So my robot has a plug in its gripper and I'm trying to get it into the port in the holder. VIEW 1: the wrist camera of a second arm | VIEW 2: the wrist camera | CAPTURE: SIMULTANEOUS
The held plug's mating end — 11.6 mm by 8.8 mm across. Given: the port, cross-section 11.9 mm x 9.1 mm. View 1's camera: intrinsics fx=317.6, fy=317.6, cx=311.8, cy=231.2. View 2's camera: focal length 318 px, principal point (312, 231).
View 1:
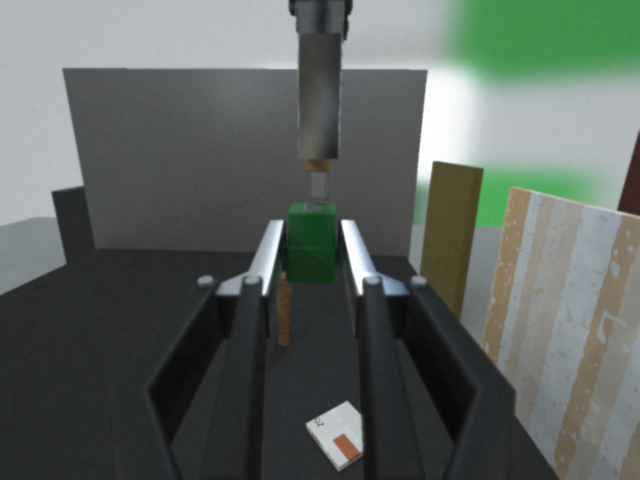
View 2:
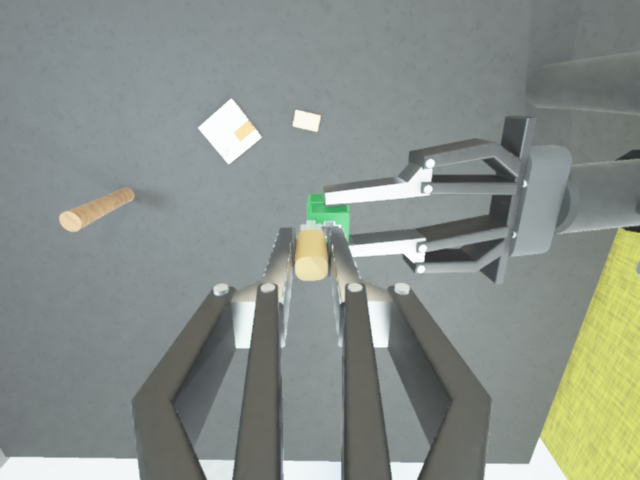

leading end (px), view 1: (317, 199)
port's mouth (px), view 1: (312, 207)
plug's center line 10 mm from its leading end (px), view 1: (318, 180)
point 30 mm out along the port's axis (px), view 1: (313, 144)
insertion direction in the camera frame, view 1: [-0.01, 0.95, 0.30]
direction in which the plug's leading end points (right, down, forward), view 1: [-0.01, 0.95, 0.30]
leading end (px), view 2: (311, 229)
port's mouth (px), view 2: (329, 231)
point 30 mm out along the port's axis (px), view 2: (332, 254)
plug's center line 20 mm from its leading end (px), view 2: (311, 244)
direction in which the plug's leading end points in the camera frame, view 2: [0.00, -0.38, 0.92]
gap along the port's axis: 2.1 mm
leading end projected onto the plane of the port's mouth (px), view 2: (311, 228)
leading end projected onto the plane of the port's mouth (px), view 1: (317, 203)

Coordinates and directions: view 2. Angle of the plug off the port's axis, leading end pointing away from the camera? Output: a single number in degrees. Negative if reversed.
0

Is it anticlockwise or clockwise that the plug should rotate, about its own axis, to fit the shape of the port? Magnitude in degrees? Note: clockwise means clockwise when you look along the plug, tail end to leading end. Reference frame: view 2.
3 deg clockwise

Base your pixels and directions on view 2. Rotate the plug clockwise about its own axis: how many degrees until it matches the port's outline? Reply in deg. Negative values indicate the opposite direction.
3

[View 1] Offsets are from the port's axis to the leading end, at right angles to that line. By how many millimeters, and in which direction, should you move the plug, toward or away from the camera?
10.3 mm toward the camera
